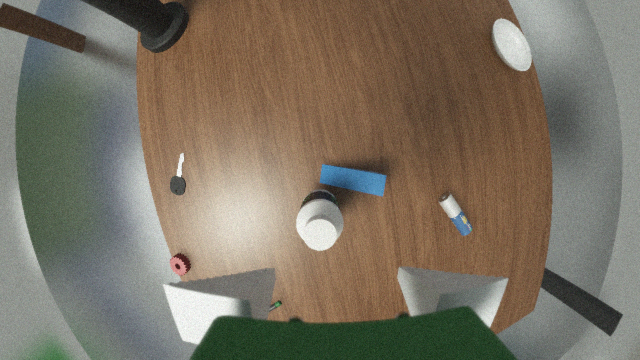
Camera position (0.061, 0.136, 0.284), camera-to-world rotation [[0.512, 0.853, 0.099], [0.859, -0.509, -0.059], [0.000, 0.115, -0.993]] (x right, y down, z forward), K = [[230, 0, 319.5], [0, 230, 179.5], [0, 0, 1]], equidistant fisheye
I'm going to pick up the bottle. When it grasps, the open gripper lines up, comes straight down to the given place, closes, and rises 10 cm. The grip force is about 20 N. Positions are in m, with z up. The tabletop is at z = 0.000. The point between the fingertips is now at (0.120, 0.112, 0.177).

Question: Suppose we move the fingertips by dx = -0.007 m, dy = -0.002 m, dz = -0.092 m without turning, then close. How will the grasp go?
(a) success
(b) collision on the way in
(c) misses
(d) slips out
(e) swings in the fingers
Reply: a

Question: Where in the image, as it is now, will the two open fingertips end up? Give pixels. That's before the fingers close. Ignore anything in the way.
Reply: (288, 218) and (361, 218)
